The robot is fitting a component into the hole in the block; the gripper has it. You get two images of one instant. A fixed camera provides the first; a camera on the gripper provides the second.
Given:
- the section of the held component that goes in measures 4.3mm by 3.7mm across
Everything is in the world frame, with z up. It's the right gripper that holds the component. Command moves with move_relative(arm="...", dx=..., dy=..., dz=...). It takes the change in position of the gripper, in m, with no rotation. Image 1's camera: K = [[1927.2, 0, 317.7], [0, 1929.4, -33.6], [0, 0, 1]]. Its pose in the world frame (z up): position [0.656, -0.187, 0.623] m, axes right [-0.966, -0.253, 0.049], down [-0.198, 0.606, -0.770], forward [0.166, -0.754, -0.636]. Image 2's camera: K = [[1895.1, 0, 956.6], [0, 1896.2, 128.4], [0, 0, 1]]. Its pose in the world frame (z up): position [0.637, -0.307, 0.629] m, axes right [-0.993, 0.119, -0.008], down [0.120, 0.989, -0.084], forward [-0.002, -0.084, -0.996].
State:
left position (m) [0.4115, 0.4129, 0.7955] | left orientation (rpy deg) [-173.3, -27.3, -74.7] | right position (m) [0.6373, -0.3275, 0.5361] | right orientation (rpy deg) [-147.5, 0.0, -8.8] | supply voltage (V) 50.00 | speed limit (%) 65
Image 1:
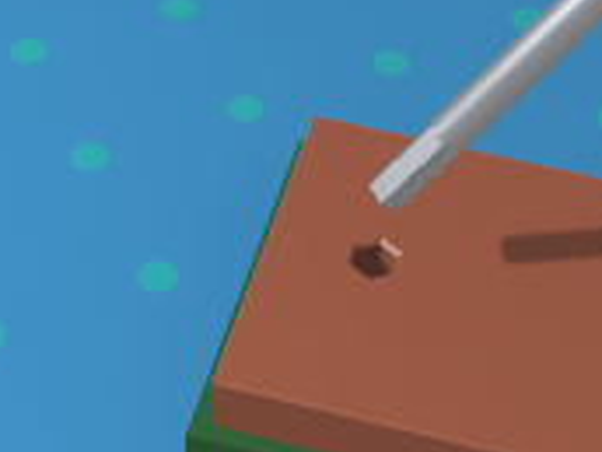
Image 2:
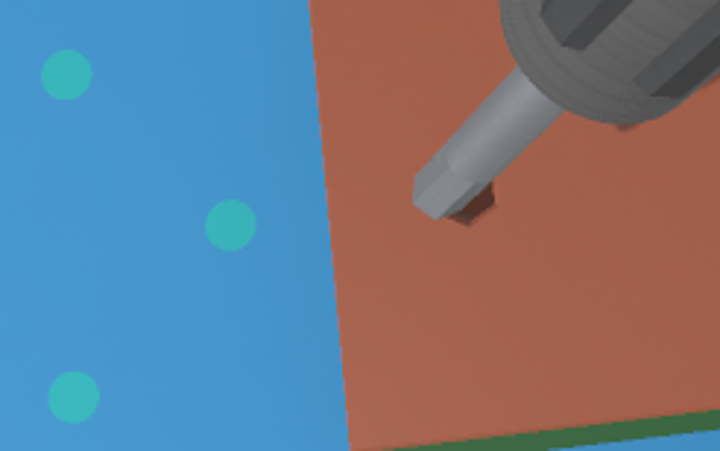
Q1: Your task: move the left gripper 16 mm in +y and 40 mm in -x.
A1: move_relative(arm="left", dx=-0.0400, dy=0.0160, dz=0.0000)
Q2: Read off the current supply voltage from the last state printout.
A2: 50.00 V
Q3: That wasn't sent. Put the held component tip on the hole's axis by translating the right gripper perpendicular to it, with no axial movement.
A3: move_relative(arm="right", dx=0.0004, dy=-0.0008, dz=0.0000)
